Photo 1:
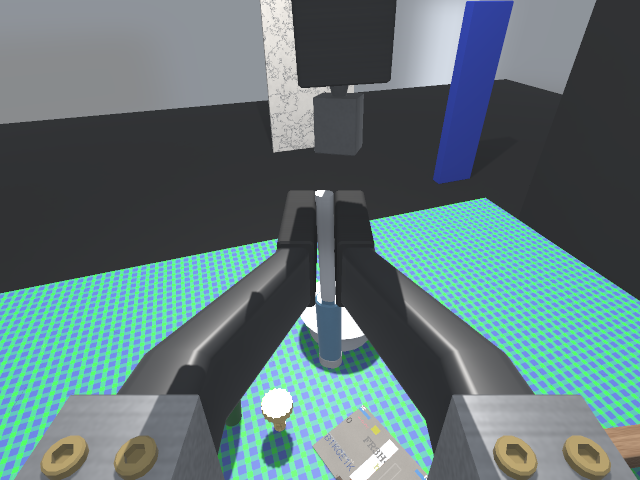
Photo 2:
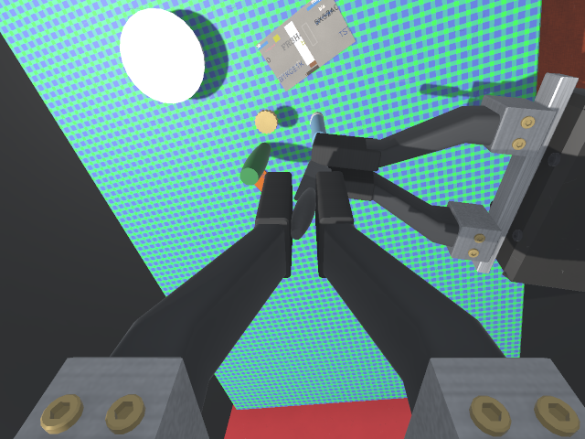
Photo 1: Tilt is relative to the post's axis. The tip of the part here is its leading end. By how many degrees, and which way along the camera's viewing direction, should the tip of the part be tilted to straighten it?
10° away from the camera
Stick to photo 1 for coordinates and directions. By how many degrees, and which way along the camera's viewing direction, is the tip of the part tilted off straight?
10° toward the camera
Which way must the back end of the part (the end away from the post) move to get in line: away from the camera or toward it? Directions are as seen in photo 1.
Toward it
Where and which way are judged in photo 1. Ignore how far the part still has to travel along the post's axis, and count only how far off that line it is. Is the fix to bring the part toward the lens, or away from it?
Toward the lens, 4 mm.
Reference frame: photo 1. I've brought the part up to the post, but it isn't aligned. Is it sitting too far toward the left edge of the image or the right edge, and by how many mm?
The right edge, 4 mm
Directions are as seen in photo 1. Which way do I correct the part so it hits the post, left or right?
left
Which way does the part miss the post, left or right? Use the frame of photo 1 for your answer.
right
